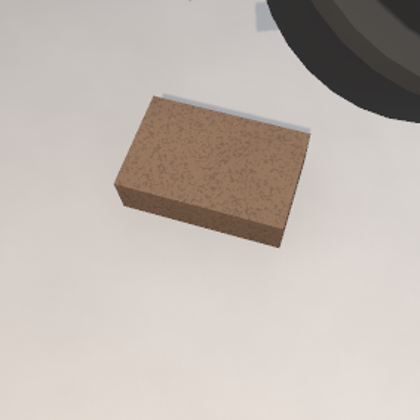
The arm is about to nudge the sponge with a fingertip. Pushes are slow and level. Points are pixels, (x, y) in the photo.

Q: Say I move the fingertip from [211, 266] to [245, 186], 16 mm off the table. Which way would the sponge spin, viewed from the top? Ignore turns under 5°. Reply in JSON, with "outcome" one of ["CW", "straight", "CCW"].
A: {"outcome": "CCW"}
